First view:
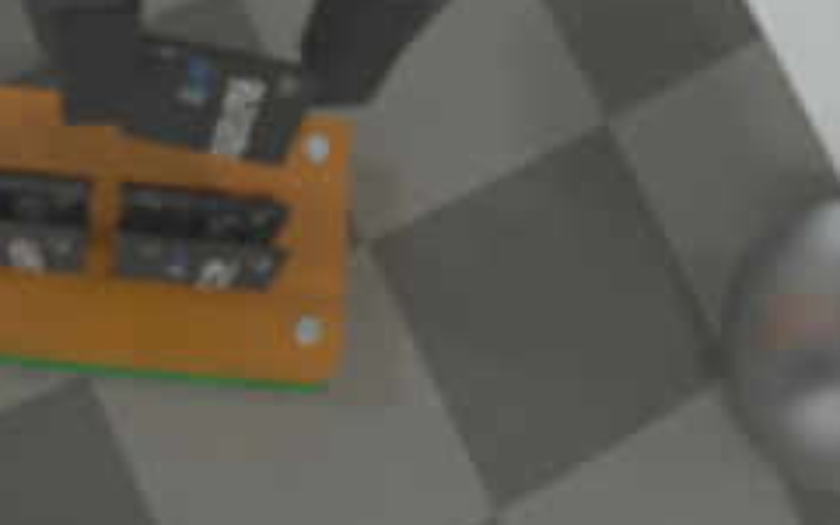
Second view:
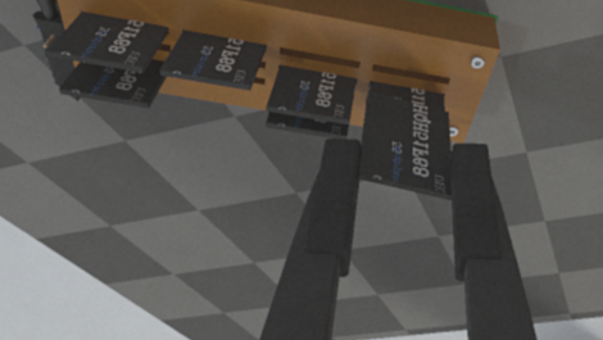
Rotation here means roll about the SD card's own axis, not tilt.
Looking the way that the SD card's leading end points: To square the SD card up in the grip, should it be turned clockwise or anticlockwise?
anticlockwise

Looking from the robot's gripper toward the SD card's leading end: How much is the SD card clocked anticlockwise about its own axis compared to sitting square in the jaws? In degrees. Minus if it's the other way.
-16

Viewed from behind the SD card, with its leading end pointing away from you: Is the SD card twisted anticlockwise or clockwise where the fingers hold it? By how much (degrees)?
clockwise, 16°
